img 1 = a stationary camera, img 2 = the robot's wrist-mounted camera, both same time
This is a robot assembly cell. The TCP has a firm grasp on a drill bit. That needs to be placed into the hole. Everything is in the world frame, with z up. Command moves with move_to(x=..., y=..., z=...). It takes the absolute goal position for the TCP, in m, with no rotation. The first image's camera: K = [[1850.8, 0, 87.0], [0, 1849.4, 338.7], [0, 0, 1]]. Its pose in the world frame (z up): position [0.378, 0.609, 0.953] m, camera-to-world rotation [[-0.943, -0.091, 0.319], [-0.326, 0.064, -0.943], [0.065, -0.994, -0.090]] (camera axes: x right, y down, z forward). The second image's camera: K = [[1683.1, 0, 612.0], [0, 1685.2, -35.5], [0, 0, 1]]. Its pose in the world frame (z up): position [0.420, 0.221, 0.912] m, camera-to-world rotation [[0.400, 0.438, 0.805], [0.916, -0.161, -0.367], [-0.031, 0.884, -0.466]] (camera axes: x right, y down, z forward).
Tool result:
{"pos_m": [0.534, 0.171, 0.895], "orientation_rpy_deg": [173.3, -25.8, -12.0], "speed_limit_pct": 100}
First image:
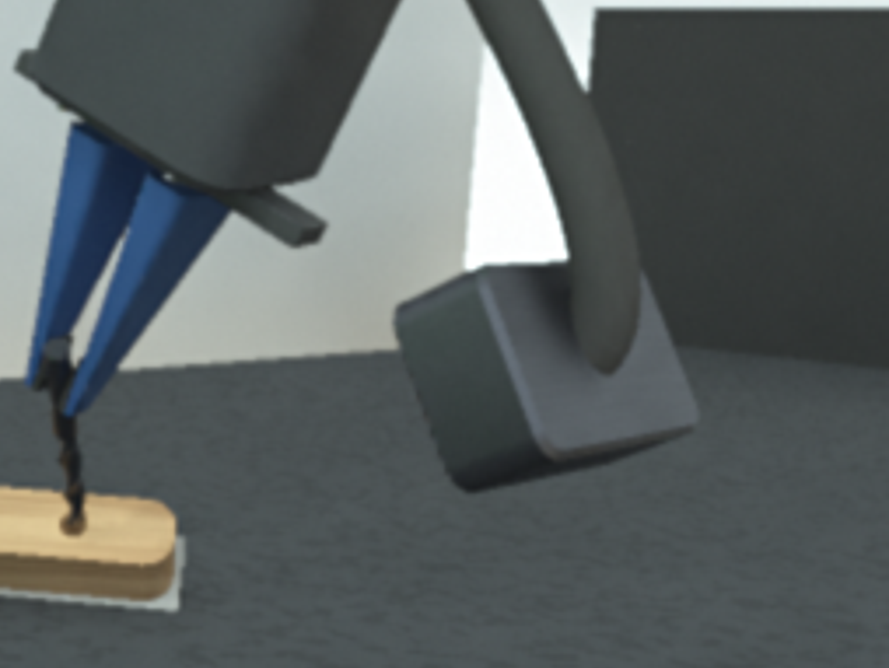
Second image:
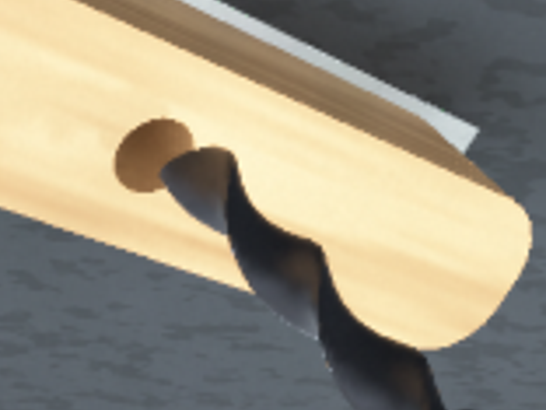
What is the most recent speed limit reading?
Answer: 100%
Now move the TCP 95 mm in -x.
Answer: move_to(x=0.439, y=0.171, z=0.895)
